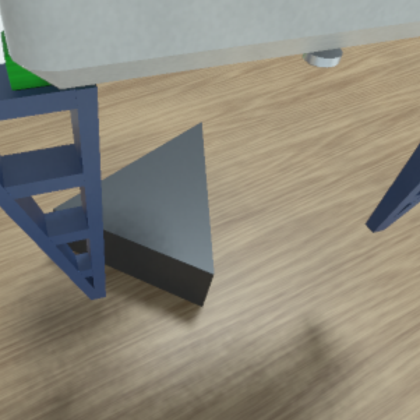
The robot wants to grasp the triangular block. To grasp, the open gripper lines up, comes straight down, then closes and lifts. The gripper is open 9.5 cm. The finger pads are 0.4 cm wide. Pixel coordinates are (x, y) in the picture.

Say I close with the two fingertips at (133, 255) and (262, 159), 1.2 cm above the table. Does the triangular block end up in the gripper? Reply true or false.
false
